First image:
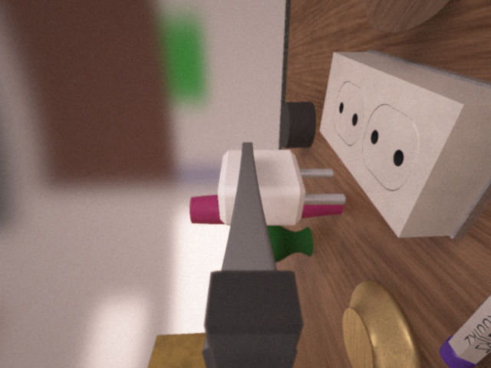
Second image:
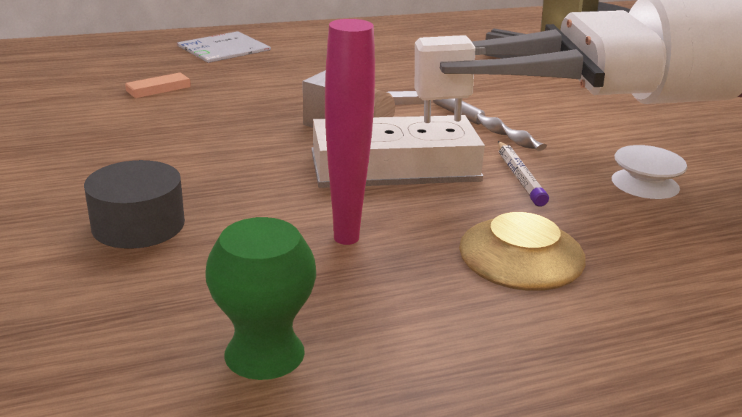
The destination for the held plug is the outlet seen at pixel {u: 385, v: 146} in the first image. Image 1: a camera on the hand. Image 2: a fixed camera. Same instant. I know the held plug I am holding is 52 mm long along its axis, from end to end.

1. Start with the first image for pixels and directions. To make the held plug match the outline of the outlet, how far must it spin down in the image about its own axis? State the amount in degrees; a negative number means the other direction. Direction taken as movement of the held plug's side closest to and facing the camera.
-3
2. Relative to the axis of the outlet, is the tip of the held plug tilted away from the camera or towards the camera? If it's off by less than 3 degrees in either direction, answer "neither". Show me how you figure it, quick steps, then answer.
If it were straight, the held plug would be seen about 68° from end-on
It's seen about 70° from end-on
Its tail end leans 70 - 68 = 2° away from the camera, so its tip points towards the camera
Answer: neither
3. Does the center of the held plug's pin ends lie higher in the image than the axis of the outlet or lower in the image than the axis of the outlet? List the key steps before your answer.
Tip at [337, 185], outlet at [385, 146]
Gap along the axis ≈ 14.8 mm
Pushed straight in, it lands at [370, 184]
Its miss has a component of 37.5 px down in the image
Scale that way ≈ 2.37 px/mm
Offset = 37.5 / 2.37 = 15.8 mm
Answer: Lower
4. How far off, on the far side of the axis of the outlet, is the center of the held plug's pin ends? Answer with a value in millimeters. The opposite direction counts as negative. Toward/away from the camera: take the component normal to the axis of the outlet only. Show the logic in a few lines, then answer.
The first image: tip at [337, 185], outlet at [385, 146]
The second image: tip at [442, 121], outlet at [436, 130]
Let g be the gap along the axis, d the offset away from the first image's camera, and s the offset downward in the first image
s ≈ 15.8 mm
In the first image it looks 17.7 mm out along the axis: 0.86 g + 0.52 d - 0.04 s = 17.7
In the second image it looks 6.0 mm out along the axis: 0.92 g - 0.28 d - 0.28 s = 6.0
Solving: g = 14.7 mm, d = 11.0 mm
Answer: 11.0
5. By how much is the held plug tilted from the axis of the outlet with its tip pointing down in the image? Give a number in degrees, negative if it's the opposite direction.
1
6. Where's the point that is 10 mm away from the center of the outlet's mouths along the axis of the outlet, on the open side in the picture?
[361, 147]
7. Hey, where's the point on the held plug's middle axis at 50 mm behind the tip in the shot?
[225, 185]
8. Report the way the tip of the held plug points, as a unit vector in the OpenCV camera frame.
[1.00, 0.00, 0.00]
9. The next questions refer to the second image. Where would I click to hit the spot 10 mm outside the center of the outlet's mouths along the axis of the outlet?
[437, 116]
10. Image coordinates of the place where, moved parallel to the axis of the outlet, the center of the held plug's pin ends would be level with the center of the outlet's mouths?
[440, 143]
